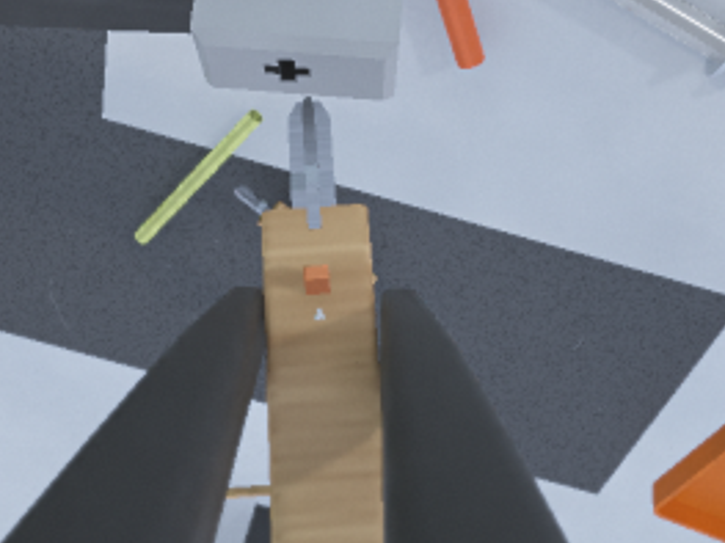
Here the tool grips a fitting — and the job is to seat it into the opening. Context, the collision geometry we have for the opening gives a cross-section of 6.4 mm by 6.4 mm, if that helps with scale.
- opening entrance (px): (287, 70)
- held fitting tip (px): (308, 102)
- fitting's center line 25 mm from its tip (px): (318, 277)
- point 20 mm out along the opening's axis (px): (271, 205)
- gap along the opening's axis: 5.9 mm
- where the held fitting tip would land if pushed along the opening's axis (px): (312, 63)
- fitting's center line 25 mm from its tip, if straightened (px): (288, 281)
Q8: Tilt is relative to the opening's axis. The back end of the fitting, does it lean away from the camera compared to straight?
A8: No
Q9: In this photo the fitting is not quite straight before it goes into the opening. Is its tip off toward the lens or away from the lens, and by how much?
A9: Away from the lens, 4°
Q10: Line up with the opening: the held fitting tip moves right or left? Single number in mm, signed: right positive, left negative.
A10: -3.3
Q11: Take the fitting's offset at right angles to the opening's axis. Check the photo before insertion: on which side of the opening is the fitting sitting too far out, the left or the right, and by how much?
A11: The right, 3.3 mm
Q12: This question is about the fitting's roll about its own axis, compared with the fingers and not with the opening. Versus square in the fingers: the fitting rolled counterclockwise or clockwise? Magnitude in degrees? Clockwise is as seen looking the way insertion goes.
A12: Hard to tell from this view: somewhere between 19° clockwise and 12° counterclockwise. A closer look or another angle would help.
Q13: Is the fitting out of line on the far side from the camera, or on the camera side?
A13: On the camera side, 3.0 mm.
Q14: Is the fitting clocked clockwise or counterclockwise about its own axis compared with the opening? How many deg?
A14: Can't tell exactly from this view: somewhere between 16° clockwise and 15° counterclockwise. I'd look again from closer, or from another side.
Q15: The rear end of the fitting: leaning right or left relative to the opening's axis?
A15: right
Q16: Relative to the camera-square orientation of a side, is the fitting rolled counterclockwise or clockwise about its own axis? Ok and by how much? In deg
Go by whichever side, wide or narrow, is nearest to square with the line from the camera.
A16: Hard to tell from this view: somewhere between 24° clockwise and 7° counterclockwise. A closer look or another angle would help.
